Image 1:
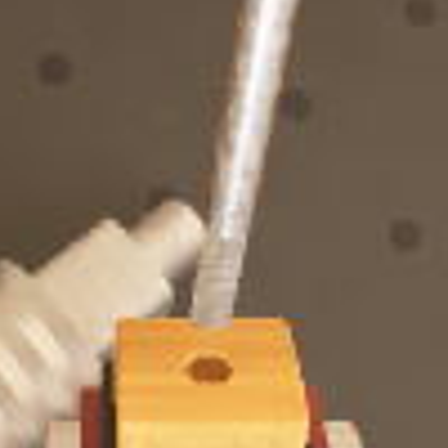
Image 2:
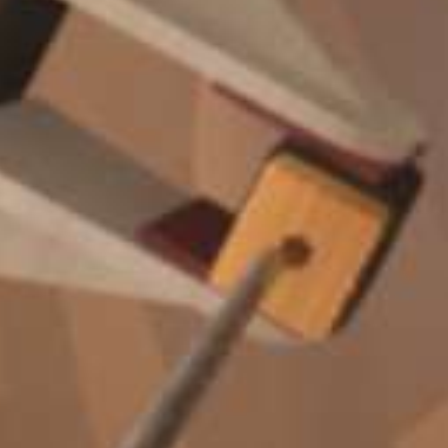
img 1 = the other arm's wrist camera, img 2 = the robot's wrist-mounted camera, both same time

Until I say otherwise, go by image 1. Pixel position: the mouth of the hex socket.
(208, 367)
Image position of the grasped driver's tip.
(208, 320)
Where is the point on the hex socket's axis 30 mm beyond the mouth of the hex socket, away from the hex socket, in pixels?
(237, 80)
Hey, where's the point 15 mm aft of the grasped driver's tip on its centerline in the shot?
(236, 174)
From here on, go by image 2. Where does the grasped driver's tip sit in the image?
(269, 260)
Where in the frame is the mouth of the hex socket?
(294, 253)
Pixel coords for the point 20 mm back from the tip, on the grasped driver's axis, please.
(224, 329)
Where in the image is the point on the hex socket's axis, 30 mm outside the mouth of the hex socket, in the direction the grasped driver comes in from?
(227, 334)
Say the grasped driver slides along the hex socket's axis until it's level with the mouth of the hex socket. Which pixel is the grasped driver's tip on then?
(284, 243)
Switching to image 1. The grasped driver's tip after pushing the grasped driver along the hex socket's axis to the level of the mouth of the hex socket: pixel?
(203, 379)
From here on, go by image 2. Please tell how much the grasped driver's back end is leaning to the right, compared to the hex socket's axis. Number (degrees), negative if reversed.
0
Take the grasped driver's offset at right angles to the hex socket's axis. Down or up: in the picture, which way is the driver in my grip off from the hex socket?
up
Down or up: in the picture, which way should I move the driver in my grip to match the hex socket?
down
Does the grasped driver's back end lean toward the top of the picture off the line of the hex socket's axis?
no
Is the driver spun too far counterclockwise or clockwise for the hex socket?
Counterclockwise
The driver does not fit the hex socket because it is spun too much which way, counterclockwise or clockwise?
counterclockwise
